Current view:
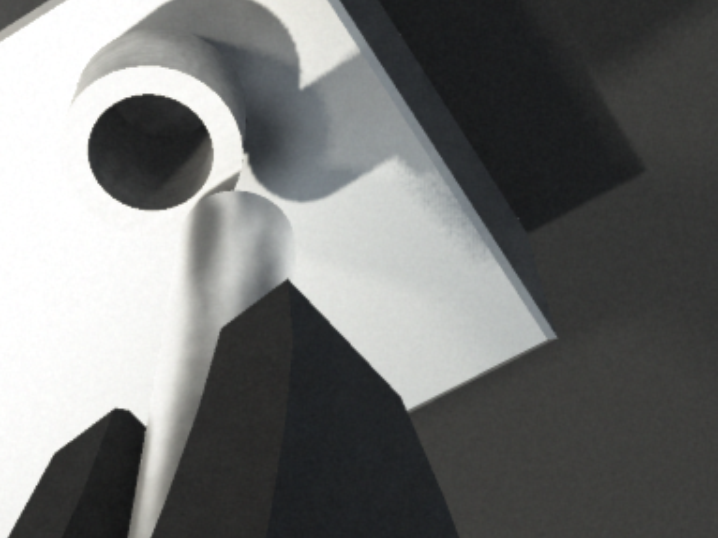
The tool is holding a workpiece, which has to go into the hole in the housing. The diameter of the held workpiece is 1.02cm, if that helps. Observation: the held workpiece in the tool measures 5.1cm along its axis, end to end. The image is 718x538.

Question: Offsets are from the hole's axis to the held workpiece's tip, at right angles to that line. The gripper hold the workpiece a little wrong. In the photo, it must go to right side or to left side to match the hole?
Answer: Left side
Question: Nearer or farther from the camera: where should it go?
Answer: nearer
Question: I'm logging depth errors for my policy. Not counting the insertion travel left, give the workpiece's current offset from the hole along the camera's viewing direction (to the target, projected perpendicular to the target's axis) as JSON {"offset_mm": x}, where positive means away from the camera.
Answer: {"offset_mm": 6.7}
